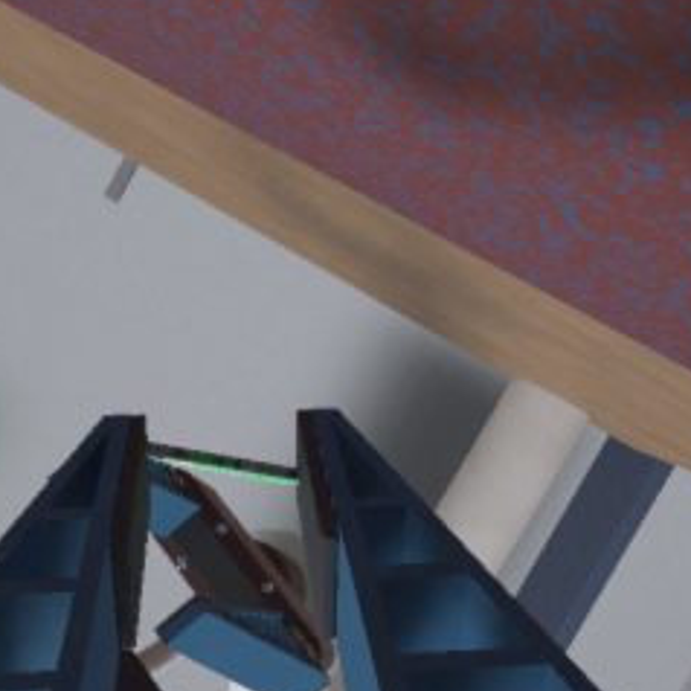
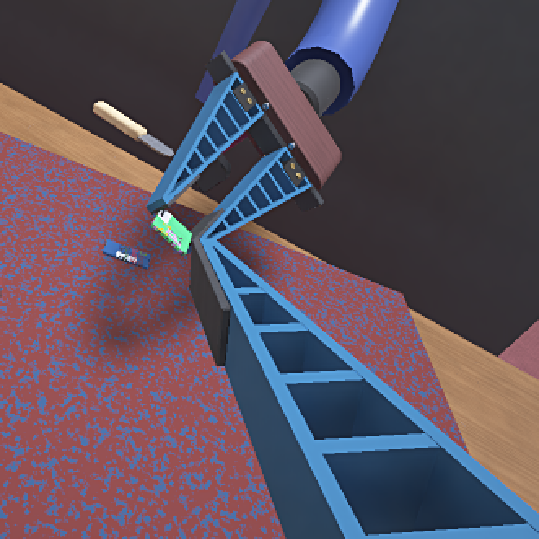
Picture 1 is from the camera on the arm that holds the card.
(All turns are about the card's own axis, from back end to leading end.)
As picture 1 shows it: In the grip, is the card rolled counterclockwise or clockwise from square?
clockwise
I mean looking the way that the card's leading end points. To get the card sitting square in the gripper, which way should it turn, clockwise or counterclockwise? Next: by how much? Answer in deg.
12° counterclockwise
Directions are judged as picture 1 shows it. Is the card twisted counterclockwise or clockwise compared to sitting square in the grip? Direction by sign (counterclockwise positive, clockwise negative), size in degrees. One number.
-12
